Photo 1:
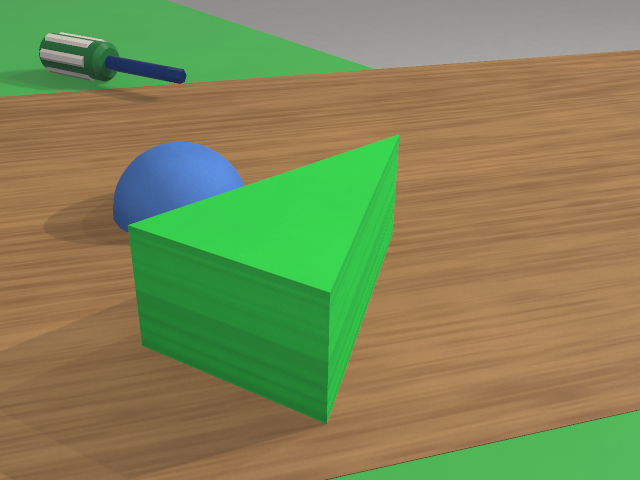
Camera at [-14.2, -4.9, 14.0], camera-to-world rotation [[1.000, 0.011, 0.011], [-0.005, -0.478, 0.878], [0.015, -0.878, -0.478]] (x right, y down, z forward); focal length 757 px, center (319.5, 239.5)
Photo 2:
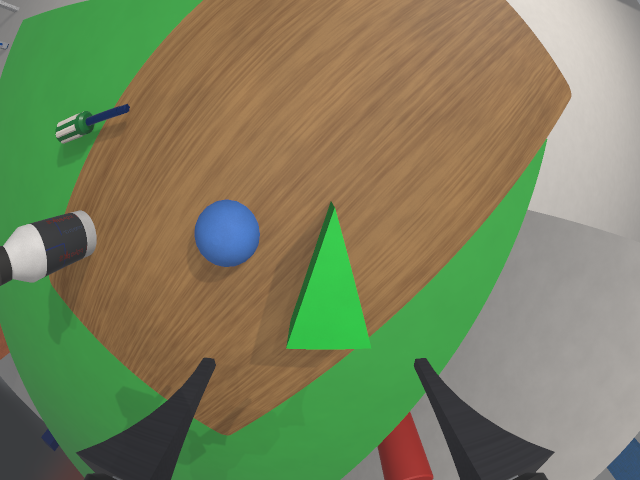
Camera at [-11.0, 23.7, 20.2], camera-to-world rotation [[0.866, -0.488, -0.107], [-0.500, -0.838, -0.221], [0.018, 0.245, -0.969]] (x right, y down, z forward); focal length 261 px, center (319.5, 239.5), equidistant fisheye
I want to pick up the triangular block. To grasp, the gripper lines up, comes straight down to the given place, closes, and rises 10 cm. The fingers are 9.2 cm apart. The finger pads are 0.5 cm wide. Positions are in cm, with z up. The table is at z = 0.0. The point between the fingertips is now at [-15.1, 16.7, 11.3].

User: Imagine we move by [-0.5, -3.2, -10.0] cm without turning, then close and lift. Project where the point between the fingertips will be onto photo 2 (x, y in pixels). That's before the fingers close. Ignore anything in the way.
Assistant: [329, 313]

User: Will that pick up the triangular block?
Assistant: Yes

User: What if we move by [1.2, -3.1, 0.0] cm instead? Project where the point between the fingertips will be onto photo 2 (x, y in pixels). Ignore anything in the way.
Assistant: [368, 395]

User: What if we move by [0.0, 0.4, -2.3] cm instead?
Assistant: [310, 332]
